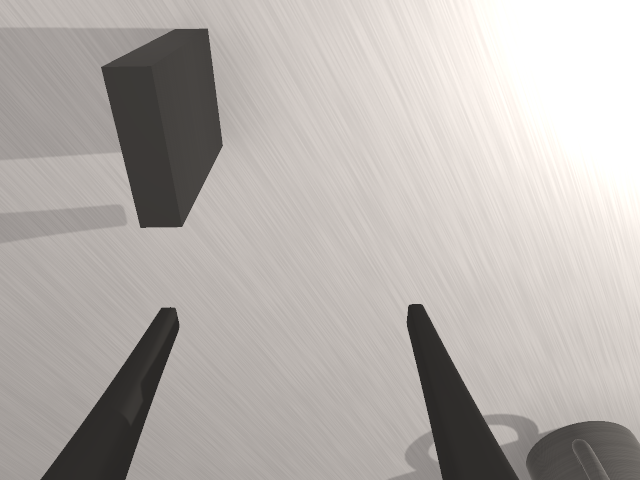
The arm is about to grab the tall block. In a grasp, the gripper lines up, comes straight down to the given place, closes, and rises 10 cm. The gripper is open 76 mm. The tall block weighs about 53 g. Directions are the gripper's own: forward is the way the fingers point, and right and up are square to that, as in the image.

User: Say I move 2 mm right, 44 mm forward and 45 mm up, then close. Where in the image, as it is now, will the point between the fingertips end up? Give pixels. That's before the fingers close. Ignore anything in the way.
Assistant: (298, 140)

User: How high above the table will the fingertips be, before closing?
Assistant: 54 mm

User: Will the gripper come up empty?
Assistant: Yes.

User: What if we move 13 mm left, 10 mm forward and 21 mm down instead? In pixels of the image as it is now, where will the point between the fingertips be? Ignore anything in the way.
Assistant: (260, 343)

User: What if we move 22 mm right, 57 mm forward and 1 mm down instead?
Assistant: (349, 231)

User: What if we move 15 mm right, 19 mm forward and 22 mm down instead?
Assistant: (334, 327)

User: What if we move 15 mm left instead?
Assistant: (248, 316)

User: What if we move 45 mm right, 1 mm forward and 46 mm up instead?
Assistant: (446, 185)

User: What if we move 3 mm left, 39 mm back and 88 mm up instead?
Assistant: (241, 59)

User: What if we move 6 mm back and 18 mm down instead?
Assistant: (293, 369)
